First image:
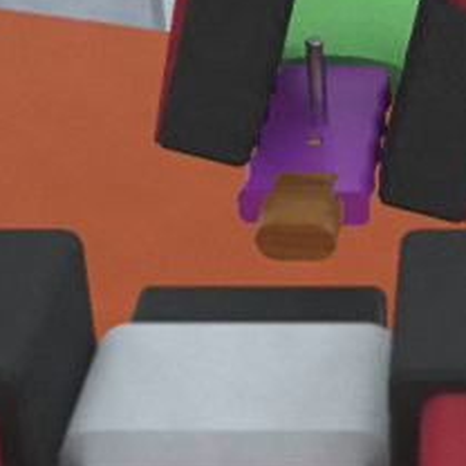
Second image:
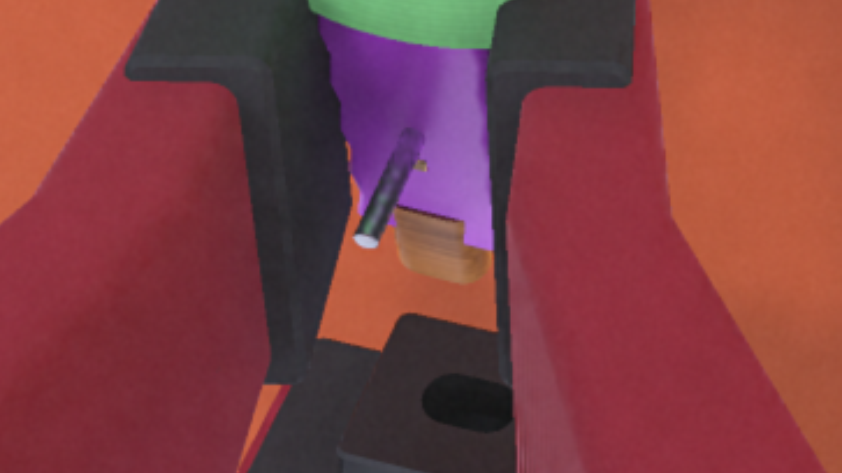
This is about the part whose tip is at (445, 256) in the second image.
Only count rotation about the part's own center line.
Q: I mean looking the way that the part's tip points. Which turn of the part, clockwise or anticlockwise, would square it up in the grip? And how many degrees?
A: Anticlockwise, 15 degrees
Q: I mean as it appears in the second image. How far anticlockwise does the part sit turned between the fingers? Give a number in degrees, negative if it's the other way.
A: -15
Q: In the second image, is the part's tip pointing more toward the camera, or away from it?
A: Away
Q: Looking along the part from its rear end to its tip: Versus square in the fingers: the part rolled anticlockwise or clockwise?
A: Clockwise
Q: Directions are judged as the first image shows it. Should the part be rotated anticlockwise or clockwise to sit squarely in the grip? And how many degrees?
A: Clockwise, 15 degrees
